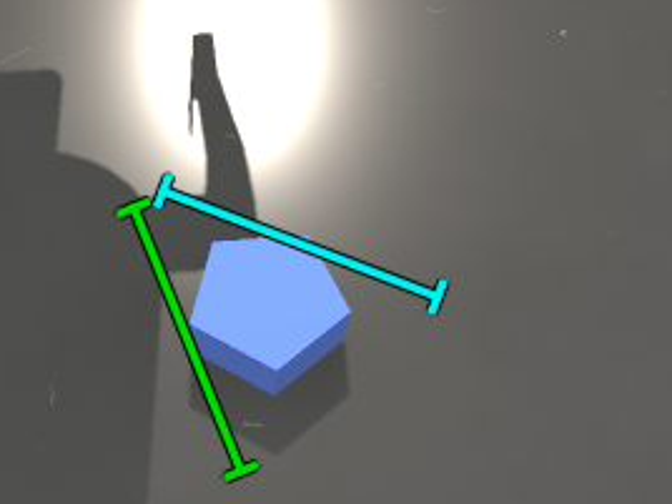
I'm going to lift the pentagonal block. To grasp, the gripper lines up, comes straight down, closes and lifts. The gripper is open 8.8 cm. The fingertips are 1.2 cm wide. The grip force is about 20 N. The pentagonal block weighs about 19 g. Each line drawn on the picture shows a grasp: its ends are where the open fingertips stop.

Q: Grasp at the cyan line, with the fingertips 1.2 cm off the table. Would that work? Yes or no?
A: No
